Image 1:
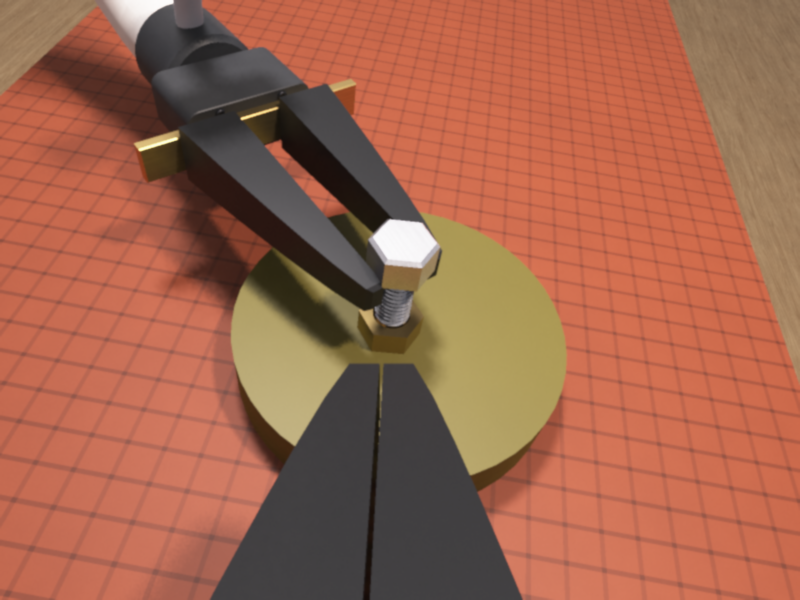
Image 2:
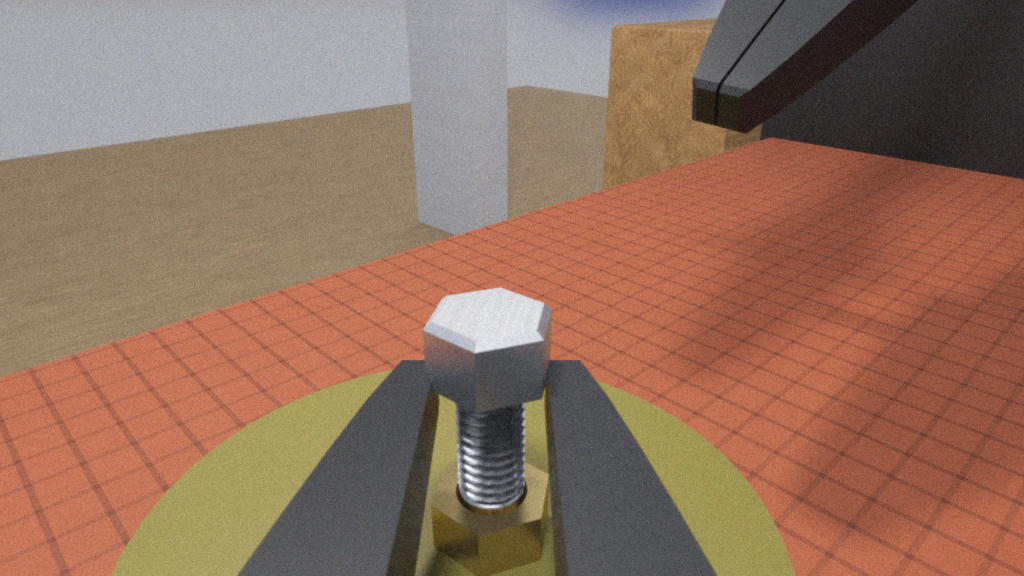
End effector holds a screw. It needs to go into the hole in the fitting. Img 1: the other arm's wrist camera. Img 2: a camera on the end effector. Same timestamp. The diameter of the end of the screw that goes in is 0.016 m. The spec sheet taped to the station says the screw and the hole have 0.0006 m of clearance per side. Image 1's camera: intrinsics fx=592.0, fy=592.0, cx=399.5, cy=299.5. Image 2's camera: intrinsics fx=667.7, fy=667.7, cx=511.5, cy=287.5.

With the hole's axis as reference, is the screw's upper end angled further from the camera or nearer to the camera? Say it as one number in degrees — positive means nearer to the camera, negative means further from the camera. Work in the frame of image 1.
0

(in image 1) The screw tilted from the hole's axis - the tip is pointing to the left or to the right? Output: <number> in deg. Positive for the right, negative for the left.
0

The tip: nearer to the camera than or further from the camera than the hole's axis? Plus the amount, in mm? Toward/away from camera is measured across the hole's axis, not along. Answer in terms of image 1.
0.2 mm nearer
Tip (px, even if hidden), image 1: (392, 313)
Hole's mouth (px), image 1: (391, 313)
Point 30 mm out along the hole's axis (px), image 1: (399, 269)
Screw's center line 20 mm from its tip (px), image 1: (397, 285)
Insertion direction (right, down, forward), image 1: [-0.12, 0.63, 0.77]
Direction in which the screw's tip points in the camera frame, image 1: [-0.12, 0.63, 0.77]
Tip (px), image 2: (491, 487)
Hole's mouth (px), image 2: (491, 489)
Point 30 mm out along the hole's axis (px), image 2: (489, 383)
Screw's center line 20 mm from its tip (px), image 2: (490, 419)
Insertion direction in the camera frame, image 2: [0.00, 0.91, 0.42]
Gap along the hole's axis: 0.2 mm
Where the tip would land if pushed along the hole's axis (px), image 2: (491, 488)
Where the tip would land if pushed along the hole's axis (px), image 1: (391, 313)
